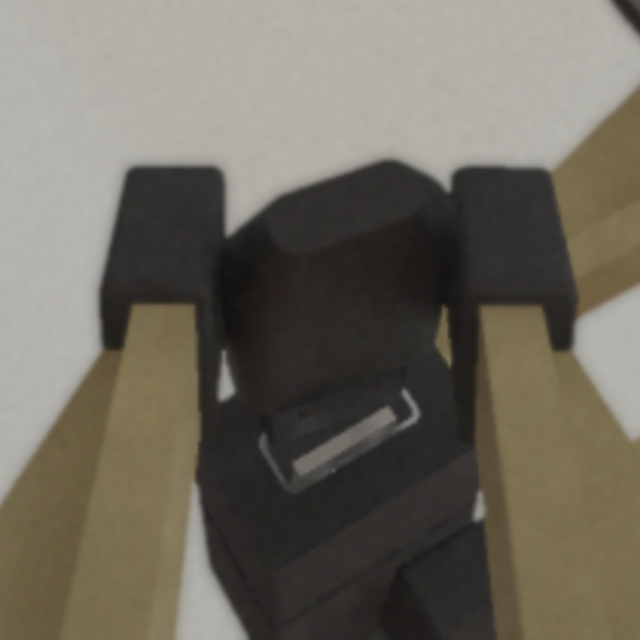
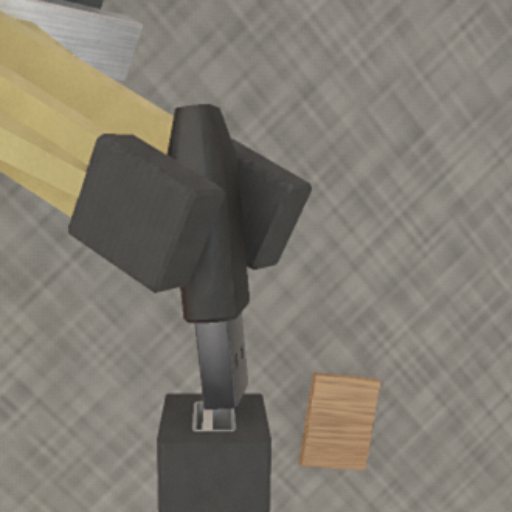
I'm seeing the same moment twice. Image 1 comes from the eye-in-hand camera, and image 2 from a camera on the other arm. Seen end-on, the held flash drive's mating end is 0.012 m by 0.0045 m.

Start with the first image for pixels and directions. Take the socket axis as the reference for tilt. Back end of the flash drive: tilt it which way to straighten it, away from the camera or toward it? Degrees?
Away from the camera, 6°
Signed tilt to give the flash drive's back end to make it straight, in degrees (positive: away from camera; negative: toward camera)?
+6°
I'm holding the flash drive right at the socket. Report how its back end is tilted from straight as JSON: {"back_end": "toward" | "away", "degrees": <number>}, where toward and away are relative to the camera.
{"back_end": "toward", "degrees": 6}
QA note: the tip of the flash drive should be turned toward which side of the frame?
Right
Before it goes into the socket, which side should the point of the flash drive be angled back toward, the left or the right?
It should be angled back toward the right.
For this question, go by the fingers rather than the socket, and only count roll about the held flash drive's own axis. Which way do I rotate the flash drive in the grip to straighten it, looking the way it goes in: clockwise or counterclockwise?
clockwise
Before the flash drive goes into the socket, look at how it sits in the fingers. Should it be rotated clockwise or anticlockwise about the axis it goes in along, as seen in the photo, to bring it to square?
It should be rotated clockwise.
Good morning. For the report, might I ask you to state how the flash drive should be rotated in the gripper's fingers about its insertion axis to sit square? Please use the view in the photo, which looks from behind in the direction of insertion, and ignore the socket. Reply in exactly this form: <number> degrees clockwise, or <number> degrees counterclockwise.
21 degrees clockwise
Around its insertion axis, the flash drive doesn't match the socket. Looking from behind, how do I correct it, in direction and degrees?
Counter-clockwise by 10°
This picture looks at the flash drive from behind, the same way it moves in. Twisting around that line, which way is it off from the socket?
Clockwise.
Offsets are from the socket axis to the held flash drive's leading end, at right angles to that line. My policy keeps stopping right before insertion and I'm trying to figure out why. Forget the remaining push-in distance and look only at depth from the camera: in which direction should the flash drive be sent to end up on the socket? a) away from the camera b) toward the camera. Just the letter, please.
b
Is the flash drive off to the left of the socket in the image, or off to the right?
It's off to the left.
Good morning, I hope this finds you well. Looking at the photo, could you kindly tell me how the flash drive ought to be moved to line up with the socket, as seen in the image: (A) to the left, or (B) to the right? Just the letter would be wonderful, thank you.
B
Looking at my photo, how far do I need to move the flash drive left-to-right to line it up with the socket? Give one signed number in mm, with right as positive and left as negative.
+1.1 mm
